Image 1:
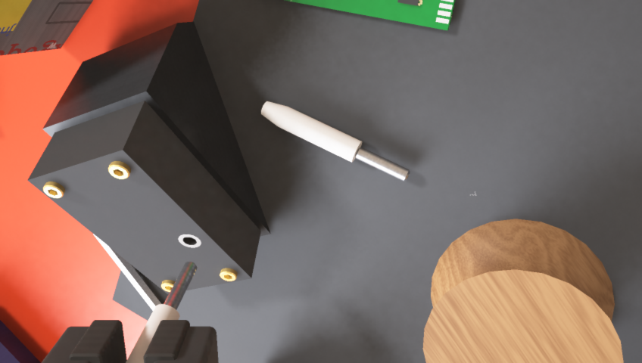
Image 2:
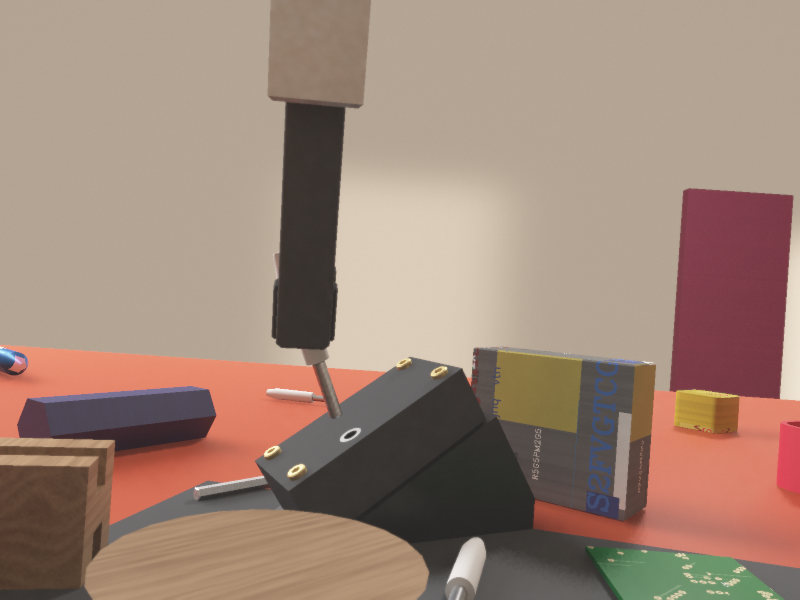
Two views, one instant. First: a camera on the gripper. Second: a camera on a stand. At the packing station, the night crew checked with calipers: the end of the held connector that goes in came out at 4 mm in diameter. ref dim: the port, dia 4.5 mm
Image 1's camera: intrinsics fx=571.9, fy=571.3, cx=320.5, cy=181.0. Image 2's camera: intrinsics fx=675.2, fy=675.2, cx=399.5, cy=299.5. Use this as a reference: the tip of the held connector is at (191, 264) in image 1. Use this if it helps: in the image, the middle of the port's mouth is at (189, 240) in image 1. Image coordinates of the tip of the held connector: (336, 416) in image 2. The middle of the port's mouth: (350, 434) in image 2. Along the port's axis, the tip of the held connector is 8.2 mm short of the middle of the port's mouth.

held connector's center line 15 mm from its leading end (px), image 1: (171, 304)
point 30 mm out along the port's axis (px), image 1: (163, 328)
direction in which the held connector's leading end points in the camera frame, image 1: [0.21, -0.64, 0.74]
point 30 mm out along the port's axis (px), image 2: (305, 351)
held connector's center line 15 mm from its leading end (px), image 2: (321, 370)
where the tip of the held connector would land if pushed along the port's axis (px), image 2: (348, 439)
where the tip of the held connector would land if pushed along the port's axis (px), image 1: (197, 242)

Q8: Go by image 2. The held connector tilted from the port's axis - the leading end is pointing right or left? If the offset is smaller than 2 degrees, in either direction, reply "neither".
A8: left

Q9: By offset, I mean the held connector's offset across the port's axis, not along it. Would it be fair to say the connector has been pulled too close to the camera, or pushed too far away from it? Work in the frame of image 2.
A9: pulled

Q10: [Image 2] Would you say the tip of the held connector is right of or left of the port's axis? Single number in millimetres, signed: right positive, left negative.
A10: -1

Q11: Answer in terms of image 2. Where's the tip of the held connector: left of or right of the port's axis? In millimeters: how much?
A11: left, 1 mm

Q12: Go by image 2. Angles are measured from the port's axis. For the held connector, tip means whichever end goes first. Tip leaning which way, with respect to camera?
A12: Toward the camera.

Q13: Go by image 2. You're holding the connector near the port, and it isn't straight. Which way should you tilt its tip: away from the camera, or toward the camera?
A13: away

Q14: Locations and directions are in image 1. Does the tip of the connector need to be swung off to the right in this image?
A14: No.

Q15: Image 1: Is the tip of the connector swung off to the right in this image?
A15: Yes.

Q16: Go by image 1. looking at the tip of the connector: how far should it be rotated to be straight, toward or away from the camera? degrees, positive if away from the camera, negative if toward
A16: -5°

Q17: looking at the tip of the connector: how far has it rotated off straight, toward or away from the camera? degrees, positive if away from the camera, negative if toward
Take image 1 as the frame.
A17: +5°
